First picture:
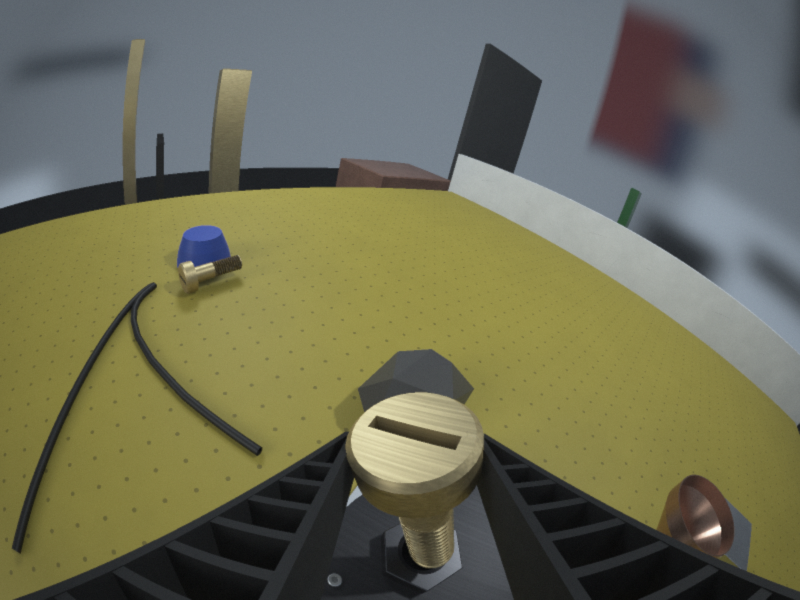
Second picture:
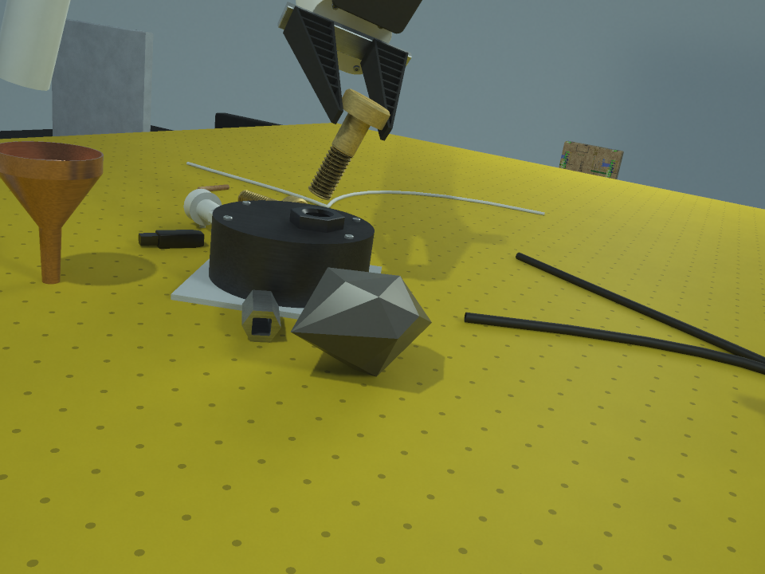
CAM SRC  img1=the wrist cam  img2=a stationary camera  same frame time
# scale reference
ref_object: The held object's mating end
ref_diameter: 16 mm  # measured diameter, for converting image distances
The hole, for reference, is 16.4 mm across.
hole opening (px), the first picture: [423, 550]
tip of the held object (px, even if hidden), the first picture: [432, 549]
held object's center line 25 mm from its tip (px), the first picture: [427, 519]
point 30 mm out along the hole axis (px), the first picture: [449, 527]
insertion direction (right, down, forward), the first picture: [-0.23, 0.82, 0.52]
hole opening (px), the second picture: [317, 212]
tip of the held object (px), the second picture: [318, 194]
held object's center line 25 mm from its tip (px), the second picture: [337, 159]
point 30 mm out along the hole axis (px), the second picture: [323, 165]
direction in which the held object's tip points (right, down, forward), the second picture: [-0.49, 0.82, 0.28]
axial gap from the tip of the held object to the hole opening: 11.2 mm
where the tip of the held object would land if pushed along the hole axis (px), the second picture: [316, 211]
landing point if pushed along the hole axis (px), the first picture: [423, 556]

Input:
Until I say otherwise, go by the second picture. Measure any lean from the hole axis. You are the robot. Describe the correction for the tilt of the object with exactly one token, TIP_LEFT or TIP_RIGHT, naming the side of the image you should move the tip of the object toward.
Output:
TIP_RIGHT

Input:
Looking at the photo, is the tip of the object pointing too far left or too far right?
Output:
It's pointing too far left.

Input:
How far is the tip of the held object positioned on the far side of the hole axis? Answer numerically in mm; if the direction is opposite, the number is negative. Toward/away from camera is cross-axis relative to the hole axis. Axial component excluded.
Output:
2.5

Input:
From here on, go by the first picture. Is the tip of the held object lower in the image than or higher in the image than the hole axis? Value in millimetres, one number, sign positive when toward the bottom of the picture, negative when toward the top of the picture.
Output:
2.6

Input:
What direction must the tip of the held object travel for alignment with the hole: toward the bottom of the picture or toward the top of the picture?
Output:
up
